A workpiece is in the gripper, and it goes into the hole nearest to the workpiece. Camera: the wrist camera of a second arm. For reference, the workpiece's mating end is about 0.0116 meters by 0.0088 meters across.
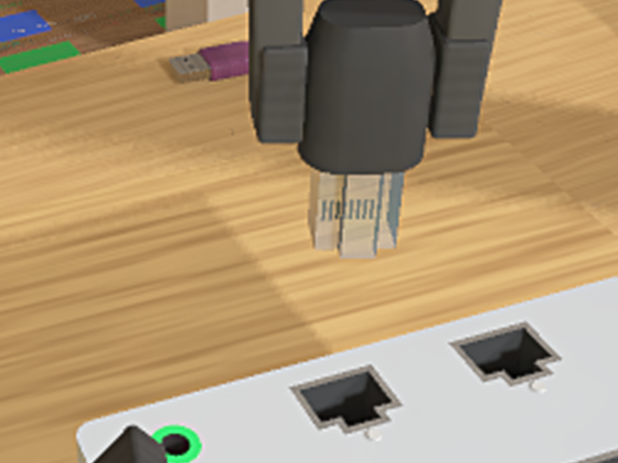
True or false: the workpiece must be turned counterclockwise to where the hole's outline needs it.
True
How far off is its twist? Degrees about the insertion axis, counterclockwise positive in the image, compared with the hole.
-19
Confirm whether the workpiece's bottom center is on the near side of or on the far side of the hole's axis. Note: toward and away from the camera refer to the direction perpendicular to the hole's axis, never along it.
Far side
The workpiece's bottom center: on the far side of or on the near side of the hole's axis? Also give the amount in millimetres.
3.1 mm to the far side
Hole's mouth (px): (345, 396)
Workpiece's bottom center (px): (350, 235)
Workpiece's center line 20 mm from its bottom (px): (361, 121)
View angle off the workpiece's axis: 52°
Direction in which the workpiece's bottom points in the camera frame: [0.06, 0.85, 0.52]
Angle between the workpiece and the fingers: 0°
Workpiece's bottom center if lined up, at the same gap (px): (360, 250)
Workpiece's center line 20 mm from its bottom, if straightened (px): (361, 121)
